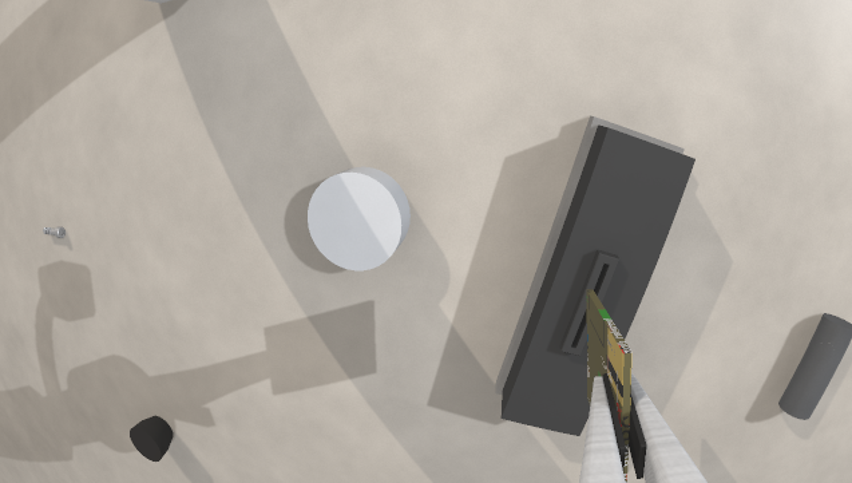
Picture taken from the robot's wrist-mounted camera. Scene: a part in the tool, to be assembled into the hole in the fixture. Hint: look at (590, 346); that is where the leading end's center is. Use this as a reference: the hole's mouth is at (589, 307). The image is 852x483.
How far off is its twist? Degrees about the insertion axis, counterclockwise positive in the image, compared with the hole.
+20

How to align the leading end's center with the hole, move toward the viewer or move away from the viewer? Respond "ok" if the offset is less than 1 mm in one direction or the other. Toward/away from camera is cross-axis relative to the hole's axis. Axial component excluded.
away

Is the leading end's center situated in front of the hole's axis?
yes

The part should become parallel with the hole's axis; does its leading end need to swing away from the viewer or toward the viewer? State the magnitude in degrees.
toward, 6°

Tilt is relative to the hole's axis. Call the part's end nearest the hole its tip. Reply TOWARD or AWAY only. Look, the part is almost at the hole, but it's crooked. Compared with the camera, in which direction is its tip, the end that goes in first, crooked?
AWAY

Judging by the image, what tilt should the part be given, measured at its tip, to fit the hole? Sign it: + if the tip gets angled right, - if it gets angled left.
3°

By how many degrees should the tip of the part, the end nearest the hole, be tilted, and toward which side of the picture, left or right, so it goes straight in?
3° to the right
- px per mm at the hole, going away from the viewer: 2.2
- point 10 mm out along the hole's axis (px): (593, 317)
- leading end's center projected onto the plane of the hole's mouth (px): (575, 297)
